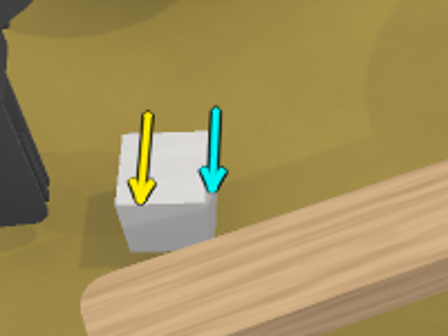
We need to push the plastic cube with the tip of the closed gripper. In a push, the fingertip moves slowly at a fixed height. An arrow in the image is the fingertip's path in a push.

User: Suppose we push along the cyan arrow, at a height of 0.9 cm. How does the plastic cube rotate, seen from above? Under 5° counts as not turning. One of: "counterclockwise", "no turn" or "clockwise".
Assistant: clockwise
